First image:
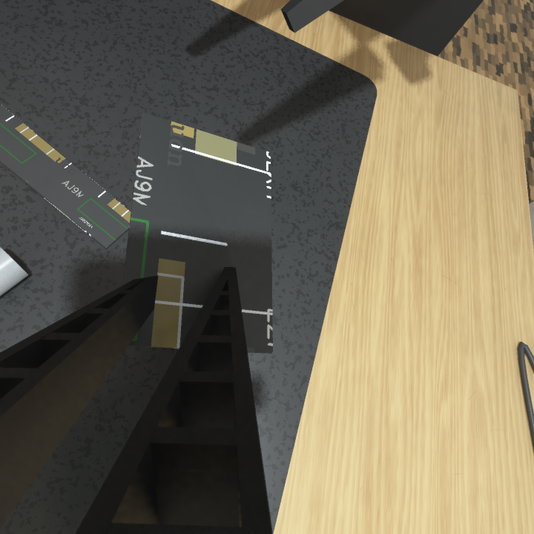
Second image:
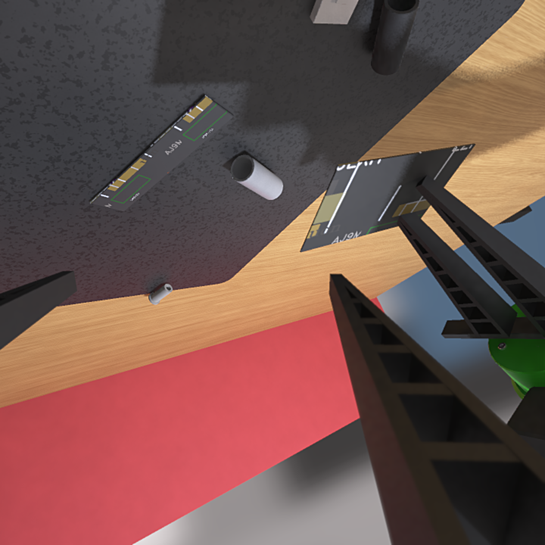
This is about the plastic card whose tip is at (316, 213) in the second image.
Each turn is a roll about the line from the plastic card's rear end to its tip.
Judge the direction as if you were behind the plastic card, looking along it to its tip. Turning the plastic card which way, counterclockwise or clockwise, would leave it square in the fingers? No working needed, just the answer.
counterclockwise

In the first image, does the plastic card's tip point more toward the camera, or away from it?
away
